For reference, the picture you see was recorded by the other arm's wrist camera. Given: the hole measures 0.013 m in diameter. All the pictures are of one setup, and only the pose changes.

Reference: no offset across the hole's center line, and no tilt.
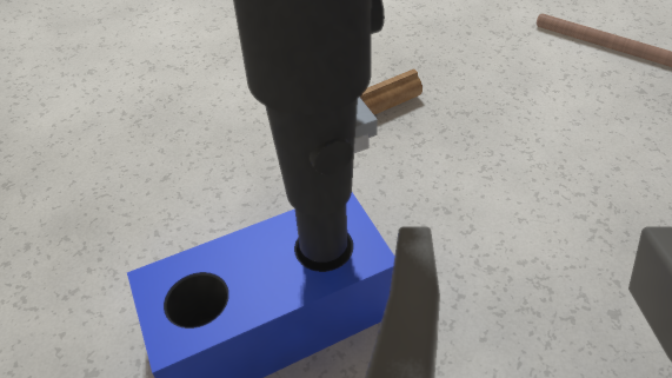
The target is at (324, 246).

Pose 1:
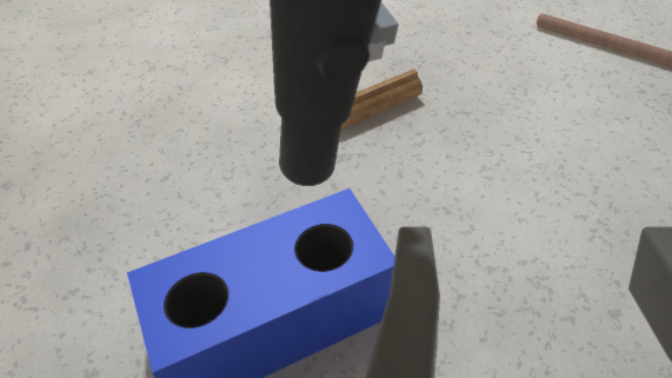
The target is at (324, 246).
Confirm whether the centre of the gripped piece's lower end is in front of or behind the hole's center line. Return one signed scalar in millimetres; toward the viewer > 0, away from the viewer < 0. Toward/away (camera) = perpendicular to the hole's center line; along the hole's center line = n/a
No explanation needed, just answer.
0
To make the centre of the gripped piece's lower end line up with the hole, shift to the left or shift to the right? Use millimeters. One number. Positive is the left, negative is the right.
-2
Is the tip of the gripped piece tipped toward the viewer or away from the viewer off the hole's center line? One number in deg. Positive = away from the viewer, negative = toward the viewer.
7
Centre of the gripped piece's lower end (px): (307, 164)
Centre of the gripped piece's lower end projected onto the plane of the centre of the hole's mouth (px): (315, 249)

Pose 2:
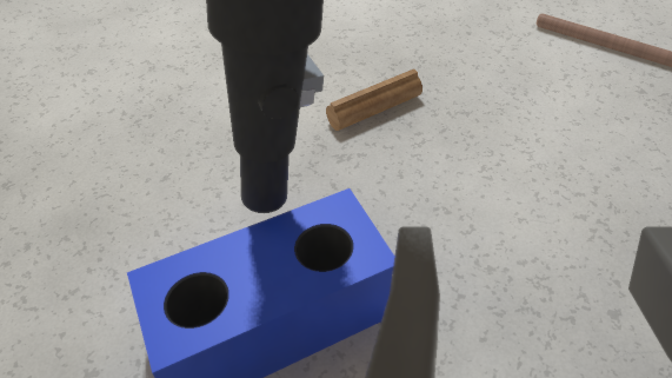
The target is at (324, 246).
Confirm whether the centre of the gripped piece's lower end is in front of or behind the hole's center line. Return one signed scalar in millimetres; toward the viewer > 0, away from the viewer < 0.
-16
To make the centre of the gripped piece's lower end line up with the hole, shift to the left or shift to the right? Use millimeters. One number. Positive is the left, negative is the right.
-13
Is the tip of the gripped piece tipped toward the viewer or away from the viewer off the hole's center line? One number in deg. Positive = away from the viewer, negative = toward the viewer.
-1
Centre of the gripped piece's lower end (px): (264, 197)
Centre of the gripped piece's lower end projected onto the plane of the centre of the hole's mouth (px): (265, 204)

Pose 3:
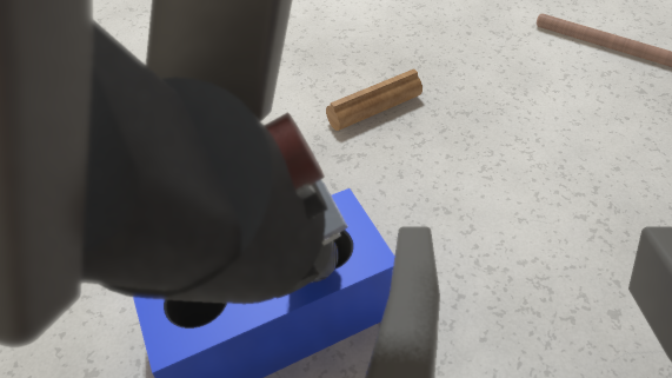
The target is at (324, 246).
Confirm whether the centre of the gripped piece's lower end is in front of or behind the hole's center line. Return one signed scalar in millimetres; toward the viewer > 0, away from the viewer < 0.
5
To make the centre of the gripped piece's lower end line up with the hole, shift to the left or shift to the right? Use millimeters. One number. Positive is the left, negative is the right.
-3
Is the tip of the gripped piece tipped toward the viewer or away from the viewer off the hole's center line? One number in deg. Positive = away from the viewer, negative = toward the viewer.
30
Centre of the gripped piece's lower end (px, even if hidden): (313, 256)
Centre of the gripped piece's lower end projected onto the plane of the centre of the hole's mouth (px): (314, 266)

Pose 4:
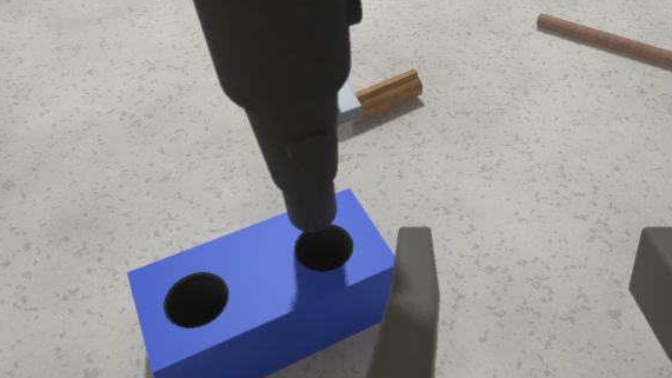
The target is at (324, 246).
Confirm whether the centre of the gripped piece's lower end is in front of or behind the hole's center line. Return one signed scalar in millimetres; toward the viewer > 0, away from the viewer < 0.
-4
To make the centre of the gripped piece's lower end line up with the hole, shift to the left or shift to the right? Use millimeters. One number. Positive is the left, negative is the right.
-2
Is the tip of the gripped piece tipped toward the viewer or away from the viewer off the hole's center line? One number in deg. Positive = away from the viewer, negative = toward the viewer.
10
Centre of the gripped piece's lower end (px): (312, 211)
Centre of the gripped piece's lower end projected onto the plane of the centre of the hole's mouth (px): (314, 234)

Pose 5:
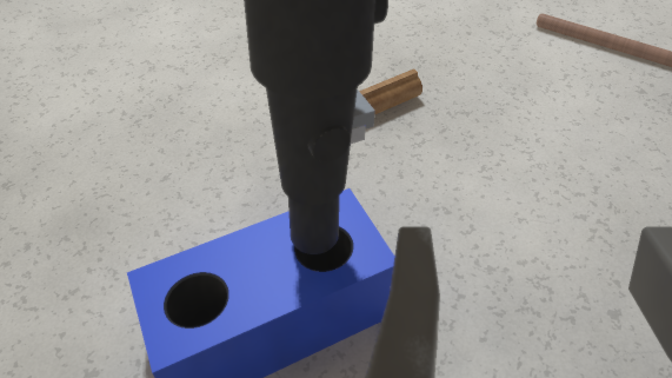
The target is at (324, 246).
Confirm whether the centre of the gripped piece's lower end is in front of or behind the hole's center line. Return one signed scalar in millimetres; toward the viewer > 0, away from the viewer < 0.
-2
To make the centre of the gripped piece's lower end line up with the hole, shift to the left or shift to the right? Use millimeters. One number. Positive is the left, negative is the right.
-2
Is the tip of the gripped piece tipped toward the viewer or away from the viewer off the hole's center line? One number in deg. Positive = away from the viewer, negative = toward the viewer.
-1
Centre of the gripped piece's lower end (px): (314, 235)
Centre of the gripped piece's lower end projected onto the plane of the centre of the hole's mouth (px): (315, 240)

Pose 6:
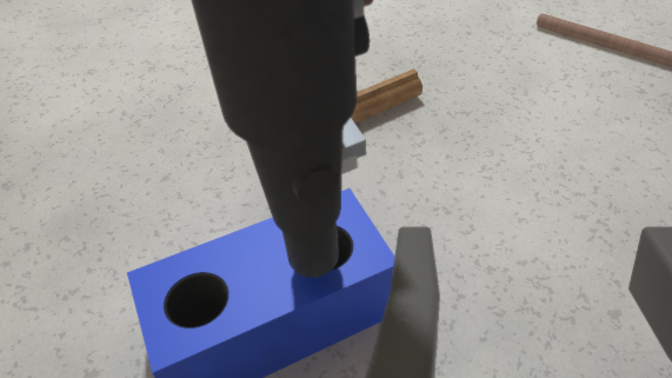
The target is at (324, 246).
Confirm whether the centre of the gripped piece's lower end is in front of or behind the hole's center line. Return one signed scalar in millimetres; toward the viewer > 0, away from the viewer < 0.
5
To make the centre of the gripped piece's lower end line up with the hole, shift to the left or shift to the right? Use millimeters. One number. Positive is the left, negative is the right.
-3
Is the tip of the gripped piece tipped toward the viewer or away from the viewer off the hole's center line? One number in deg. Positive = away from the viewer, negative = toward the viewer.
5
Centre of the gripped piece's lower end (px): (313, 255)
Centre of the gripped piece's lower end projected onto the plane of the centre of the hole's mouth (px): (315, 267)

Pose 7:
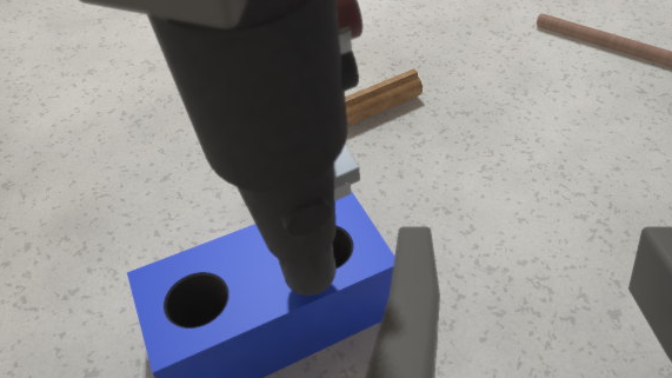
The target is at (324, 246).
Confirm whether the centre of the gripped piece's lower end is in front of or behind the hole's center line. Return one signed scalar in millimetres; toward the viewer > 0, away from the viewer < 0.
10
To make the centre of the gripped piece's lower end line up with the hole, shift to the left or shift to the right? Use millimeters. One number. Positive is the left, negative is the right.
-4
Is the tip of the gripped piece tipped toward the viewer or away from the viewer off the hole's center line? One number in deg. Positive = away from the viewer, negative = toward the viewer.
9
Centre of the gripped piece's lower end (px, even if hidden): (310, 271)
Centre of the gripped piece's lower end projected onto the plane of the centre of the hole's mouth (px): (311, 285)
